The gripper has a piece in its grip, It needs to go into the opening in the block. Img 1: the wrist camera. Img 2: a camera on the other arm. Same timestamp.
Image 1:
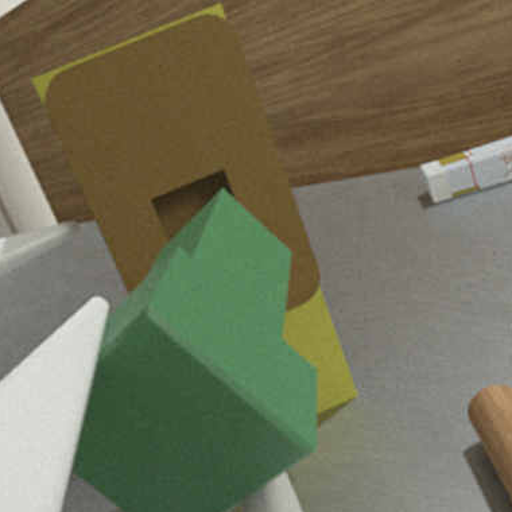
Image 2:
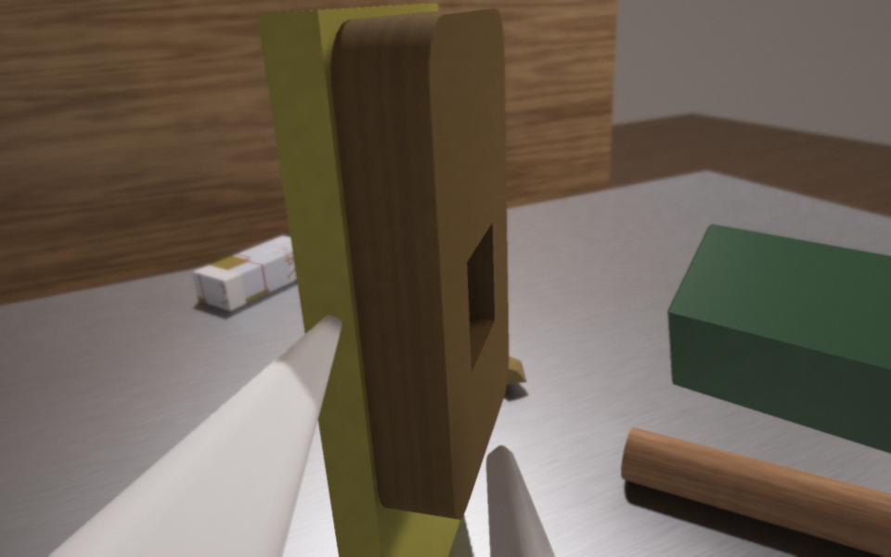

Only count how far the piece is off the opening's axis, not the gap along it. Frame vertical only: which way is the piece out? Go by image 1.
Toward the top
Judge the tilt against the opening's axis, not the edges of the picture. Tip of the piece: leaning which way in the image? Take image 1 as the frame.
Right
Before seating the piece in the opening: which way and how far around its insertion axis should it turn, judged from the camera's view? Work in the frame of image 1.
clockwise 27°
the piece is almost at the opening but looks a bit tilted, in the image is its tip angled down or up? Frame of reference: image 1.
its tip is angled up.
